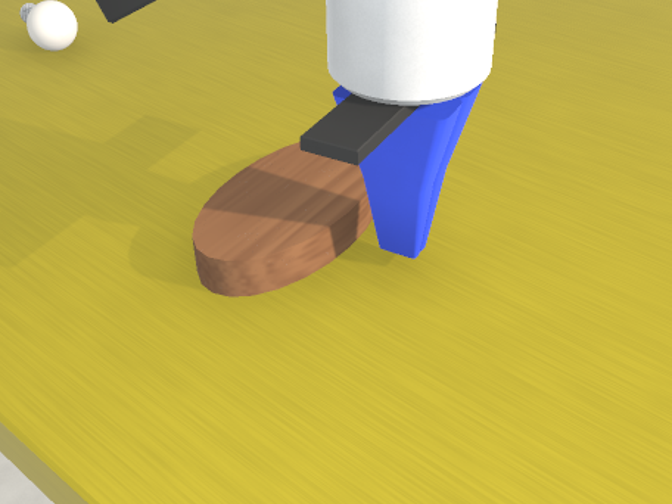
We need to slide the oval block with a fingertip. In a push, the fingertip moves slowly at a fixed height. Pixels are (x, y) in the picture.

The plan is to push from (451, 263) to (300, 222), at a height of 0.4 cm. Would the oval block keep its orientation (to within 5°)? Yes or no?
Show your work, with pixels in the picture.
In the picture, it goes mostly left.
The center of mass is at (292, 208). Projected to the push's height, it's at (293, 218).
The push's line passes through the center of mass.
Pushing left, through the center of mass, slides it with almost no turn.
Answer: Yes
